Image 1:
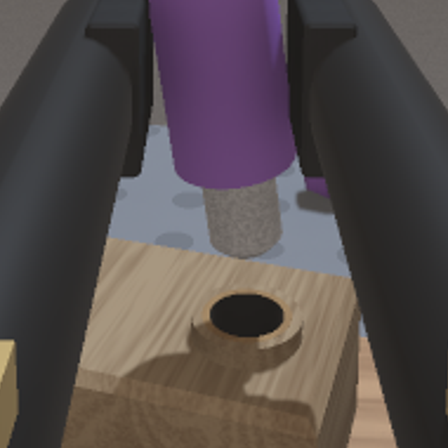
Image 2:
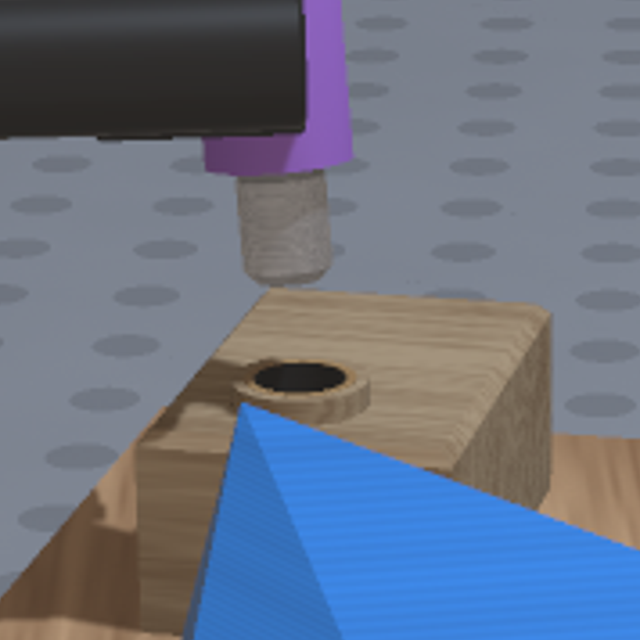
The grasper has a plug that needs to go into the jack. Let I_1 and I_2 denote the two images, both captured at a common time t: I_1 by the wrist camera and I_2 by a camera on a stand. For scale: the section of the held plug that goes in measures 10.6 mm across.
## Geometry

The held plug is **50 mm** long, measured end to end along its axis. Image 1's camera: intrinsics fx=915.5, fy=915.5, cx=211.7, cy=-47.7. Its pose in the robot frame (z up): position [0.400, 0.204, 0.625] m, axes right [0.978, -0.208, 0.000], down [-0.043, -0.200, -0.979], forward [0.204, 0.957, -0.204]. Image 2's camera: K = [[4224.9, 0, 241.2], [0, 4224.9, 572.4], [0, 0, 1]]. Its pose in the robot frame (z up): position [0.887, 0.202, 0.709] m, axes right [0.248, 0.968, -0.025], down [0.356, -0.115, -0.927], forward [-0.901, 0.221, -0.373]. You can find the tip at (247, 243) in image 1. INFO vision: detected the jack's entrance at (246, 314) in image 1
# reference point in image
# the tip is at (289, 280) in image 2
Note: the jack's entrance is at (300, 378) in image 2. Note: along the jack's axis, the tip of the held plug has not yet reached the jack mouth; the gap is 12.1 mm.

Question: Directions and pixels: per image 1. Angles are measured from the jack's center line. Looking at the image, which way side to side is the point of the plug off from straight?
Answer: Right
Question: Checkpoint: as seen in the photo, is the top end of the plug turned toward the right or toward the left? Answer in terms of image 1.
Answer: left
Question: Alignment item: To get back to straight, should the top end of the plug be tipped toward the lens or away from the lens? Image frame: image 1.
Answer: The top end should be tipped 3.6° away from the lens.
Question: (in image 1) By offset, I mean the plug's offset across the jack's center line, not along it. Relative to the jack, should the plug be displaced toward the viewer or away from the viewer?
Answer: Away from the viewer
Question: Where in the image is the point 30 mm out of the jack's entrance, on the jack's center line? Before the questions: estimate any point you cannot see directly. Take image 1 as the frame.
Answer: (248, 124)
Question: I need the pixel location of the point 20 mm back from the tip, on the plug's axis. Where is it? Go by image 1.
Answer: (229, 118)
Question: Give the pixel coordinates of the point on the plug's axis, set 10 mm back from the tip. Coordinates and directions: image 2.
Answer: (282, 196)
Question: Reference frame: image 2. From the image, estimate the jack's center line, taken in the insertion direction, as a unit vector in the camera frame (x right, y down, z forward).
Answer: [0.03, 0.93, 0.37]
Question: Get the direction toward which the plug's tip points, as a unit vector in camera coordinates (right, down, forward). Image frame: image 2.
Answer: [0.09, 0.97, 0.25]
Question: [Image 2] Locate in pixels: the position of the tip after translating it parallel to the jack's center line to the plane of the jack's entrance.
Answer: (291, 378)
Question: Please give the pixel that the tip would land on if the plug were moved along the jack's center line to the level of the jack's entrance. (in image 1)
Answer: (246, 318)
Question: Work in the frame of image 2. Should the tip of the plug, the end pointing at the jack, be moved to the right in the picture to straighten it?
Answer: No
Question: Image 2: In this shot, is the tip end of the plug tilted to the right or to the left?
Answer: It's tilted to the right.
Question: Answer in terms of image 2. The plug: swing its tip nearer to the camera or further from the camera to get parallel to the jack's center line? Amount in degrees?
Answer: 7.5 deg further
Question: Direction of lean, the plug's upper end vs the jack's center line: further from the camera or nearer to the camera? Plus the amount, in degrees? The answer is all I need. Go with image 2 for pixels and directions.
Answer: 7.5 deg further
